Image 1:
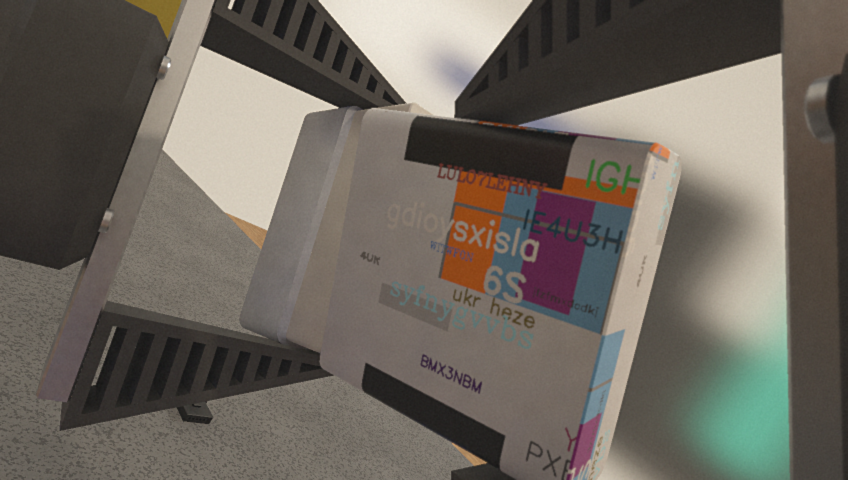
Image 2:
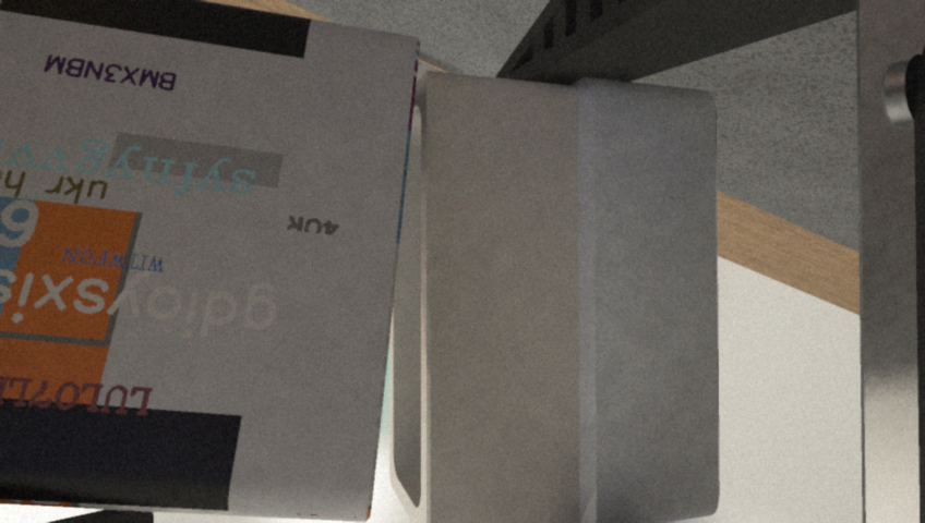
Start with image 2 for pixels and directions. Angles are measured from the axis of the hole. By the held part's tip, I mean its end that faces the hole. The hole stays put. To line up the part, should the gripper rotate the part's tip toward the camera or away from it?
Rotate the tip 9° away from the camera.

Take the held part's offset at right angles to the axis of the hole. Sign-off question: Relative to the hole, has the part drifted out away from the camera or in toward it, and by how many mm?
In toward the camera, 18.2 mm

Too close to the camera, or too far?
Too close.

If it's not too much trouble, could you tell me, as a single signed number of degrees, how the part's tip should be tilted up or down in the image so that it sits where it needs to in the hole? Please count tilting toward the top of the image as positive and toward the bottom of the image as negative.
+7°

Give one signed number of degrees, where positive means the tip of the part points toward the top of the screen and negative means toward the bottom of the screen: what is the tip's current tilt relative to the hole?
-7

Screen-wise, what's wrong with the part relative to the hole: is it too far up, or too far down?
It's too far up on the screen.
